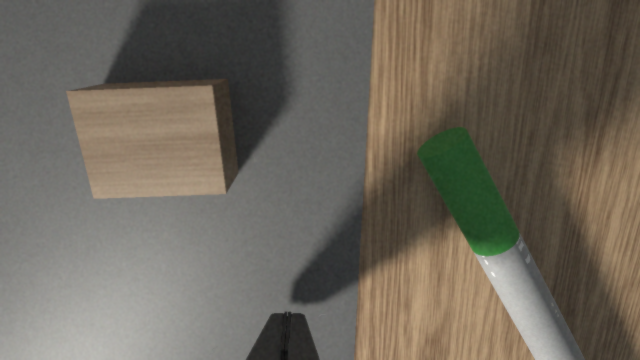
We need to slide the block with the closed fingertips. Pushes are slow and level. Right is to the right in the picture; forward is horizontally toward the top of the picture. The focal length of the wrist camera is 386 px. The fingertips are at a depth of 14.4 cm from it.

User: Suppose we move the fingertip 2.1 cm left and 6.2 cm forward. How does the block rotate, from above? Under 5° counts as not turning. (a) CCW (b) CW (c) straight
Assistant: a
